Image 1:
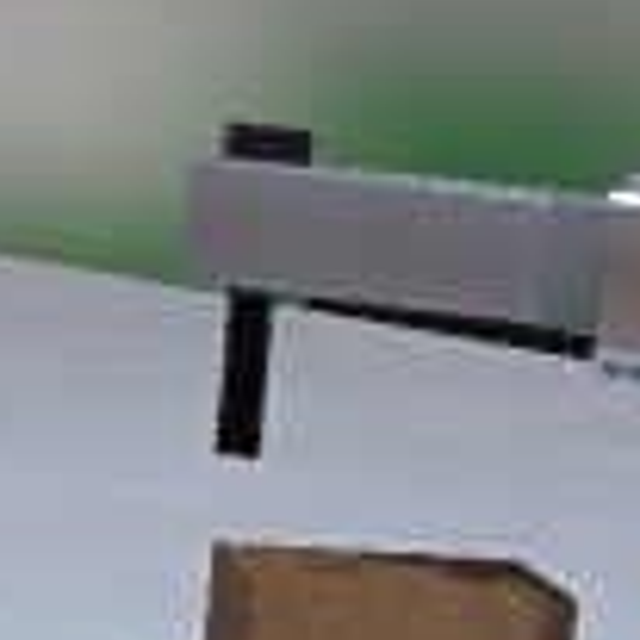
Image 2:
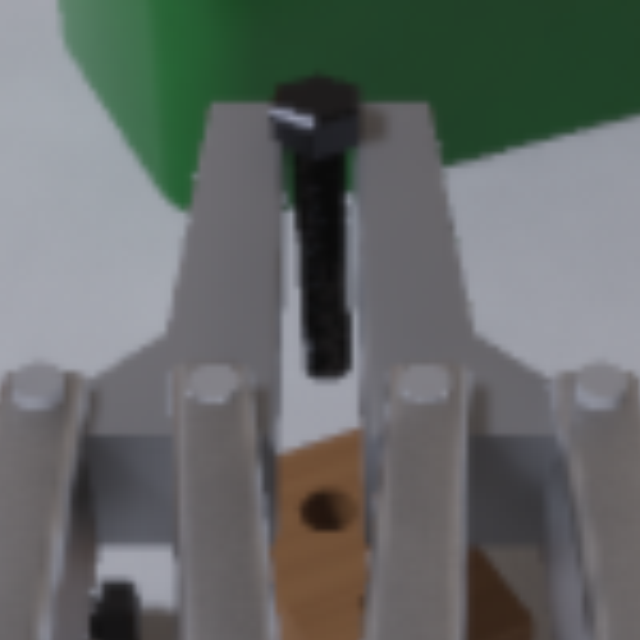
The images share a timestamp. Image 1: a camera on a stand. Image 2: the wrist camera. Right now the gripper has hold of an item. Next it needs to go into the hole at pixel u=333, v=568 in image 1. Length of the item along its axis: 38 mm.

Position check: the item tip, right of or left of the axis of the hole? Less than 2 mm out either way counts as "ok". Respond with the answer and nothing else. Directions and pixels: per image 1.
left
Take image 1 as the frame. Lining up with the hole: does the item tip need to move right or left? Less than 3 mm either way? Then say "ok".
right
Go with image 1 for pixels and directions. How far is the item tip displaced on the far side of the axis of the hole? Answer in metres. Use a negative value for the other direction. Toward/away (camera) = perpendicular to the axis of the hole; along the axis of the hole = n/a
0.0027
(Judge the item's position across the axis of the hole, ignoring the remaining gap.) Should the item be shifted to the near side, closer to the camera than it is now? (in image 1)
Yes
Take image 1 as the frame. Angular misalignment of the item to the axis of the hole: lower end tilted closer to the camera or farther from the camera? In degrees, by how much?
farther, 1°
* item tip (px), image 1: (237, 454)
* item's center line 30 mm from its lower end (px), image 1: (262, 193)
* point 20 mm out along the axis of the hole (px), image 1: (352, 394)
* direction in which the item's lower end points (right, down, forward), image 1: [-0.10, 0.99, 0.11]
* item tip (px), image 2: (327, 367)
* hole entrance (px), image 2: (329, 510)
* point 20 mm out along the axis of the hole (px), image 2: (326, 382)
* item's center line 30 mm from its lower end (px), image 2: (318, 156)
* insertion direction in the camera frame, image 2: [0.02, 0.83, 0.56]
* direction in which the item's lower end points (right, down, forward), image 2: [0.04, 0.83, 0.56]
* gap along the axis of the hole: 0.0116 m
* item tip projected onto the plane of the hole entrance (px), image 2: (329, 438)
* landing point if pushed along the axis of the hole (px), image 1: (227, 553)
